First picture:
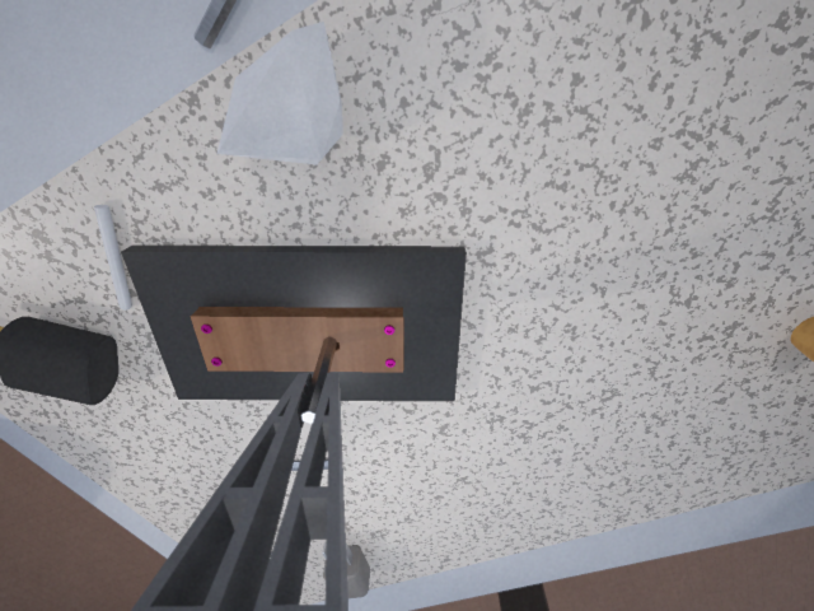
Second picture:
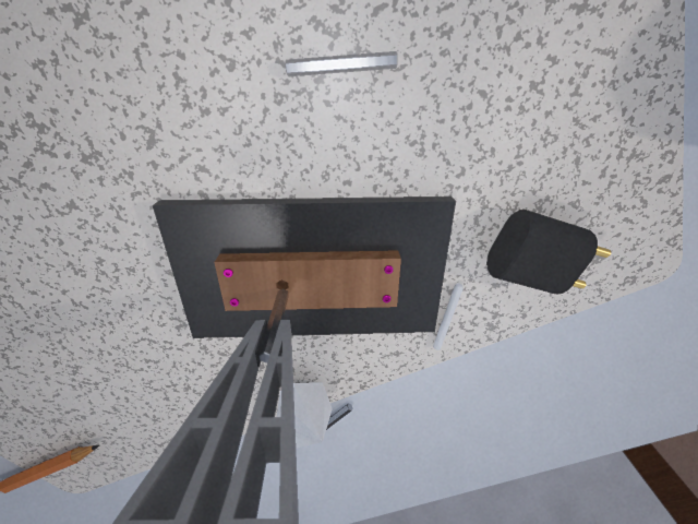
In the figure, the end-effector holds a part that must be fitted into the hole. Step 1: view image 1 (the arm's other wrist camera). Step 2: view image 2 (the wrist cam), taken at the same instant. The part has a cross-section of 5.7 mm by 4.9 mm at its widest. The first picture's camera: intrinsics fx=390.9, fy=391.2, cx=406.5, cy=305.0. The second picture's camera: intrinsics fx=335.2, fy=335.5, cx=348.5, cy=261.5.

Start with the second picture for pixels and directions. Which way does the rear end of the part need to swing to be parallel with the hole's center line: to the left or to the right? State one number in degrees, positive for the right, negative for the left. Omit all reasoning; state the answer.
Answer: 1.3

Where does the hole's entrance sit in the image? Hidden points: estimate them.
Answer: (282, 285)

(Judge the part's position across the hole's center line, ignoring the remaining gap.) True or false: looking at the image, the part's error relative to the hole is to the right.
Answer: True

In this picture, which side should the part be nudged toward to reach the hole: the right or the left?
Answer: It should be nudged toward the left.

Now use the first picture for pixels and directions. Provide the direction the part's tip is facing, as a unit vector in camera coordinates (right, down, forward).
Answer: [-0.01, -0.49, 0.87]

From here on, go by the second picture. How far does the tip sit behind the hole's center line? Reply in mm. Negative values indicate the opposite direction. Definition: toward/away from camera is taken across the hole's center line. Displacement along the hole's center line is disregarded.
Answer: 3.0

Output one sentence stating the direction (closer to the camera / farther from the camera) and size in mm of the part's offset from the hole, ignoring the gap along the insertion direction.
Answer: The part is 3.0 mm farther from the camera.

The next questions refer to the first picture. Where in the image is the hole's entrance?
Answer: (332, 346)

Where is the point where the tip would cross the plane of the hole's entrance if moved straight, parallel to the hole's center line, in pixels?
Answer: (331, 339)

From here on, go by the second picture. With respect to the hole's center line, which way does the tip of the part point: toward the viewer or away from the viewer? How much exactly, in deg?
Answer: toward, 0.4°

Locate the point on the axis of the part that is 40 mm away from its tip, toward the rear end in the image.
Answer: (266, 354)

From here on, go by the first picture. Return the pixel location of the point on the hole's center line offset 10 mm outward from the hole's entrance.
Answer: (328, 361)

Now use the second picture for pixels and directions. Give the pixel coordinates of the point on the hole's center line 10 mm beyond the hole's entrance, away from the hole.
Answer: (279, 298)

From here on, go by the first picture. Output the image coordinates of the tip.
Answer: (330, 341)

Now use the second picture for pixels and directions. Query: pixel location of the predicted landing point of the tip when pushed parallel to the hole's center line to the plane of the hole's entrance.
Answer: (283, 291)

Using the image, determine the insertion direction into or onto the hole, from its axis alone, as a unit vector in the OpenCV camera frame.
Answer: [-0.04, -0.49, 0.87]

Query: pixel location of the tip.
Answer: (283, 293)
